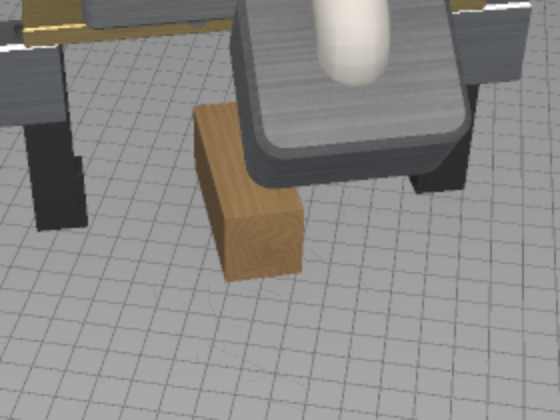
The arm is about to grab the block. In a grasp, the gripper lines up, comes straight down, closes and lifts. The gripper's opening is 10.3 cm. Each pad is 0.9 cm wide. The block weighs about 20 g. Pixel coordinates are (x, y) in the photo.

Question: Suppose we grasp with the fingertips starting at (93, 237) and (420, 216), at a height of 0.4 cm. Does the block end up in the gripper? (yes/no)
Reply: yes
